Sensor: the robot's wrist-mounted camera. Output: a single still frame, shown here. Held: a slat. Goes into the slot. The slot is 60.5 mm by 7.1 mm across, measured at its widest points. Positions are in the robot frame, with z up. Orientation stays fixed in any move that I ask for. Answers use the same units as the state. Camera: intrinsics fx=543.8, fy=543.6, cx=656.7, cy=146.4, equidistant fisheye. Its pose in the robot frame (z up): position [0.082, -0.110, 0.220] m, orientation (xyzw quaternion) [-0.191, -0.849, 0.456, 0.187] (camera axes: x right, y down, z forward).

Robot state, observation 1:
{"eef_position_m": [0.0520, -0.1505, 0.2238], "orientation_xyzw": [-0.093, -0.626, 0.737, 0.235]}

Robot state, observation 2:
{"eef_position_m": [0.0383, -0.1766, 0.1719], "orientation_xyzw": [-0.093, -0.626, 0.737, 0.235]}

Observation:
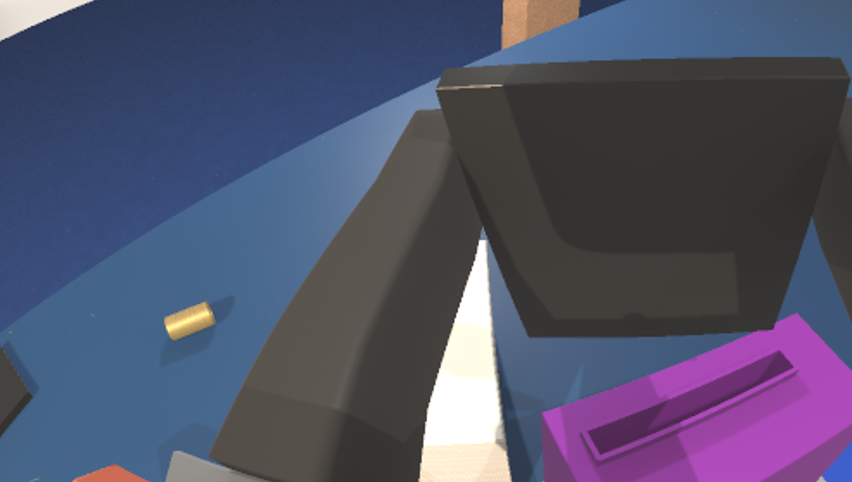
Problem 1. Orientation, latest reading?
[-0.093, -0.626, 0.737, 0.235]

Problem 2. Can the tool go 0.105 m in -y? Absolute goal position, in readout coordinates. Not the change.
[0.0383, -0.2816, 0.1719]
